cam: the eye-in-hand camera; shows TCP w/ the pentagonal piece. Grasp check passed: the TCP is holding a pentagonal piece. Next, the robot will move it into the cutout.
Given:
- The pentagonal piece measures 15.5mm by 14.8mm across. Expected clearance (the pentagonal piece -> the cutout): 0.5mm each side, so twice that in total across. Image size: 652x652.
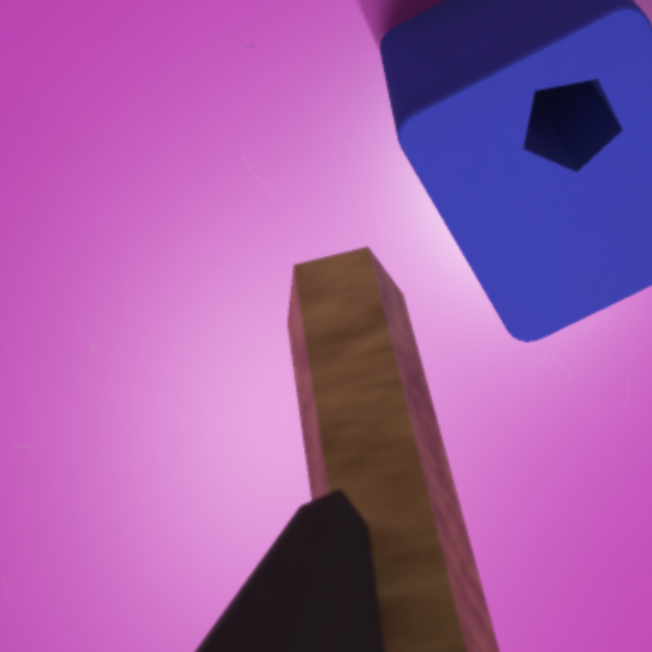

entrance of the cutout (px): (571, 124)
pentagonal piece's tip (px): (341, 294)
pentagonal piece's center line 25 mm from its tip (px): (370, 438)
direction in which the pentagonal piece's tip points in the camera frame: [-0.17, -0.54, 0.82]
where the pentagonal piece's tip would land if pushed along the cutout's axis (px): (331, 153)

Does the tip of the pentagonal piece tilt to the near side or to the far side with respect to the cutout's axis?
near side

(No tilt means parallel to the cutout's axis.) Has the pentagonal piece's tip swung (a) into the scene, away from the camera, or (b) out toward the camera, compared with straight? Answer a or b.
b

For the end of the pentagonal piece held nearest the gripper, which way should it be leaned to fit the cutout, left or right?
left

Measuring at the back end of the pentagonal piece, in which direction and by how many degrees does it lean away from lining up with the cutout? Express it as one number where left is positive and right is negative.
-2°

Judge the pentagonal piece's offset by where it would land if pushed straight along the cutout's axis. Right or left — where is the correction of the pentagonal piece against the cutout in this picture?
Right

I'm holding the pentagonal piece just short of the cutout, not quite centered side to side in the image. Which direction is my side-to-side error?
Leftward.

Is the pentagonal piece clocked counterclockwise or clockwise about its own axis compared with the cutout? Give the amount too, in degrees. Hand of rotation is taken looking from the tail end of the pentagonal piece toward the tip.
2 deg counterclockwise
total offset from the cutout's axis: 39.4 mm
